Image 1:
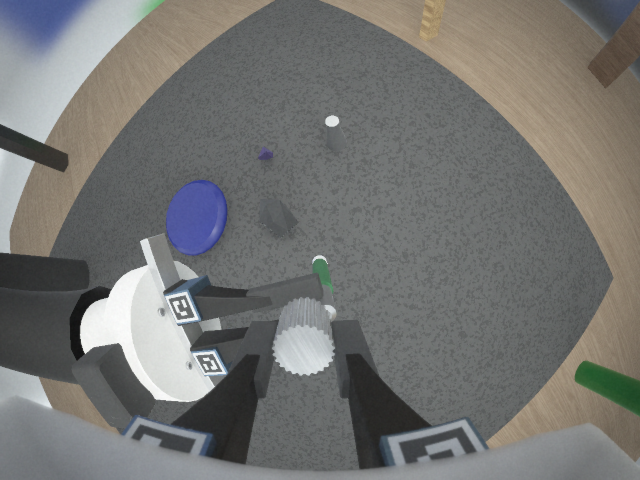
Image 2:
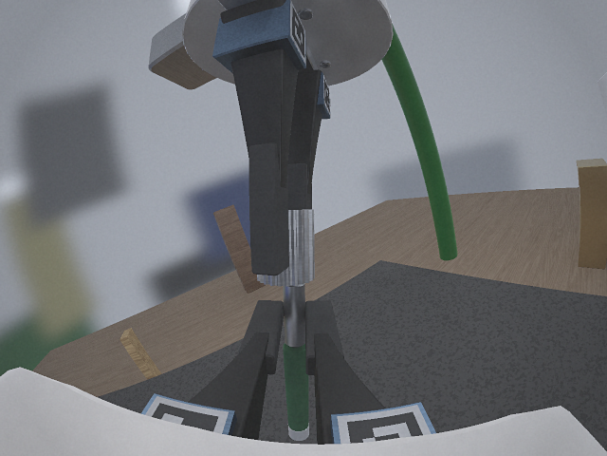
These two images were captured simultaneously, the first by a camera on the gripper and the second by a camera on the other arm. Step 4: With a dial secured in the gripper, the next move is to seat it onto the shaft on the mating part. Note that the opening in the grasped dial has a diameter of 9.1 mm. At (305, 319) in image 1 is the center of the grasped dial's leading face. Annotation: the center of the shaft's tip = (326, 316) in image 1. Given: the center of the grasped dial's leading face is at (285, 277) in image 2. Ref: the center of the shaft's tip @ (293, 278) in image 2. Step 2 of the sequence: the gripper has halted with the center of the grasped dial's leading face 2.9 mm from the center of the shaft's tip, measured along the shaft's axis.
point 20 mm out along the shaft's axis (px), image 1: (329, 340)
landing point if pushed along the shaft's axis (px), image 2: (286, 285)
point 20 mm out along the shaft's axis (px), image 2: (292, 227)
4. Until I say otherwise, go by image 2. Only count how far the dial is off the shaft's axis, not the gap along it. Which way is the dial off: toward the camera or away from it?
Toward the camera, 8 mm.
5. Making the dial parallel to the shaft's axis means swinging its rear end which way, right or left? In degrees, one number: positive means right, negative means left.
0
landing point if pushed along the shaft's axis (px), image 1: (305, 316)
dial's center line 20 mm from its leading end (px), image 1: (303, 345)
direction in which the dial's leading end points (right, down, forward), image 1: [-0.03, -0.15, 0.99]
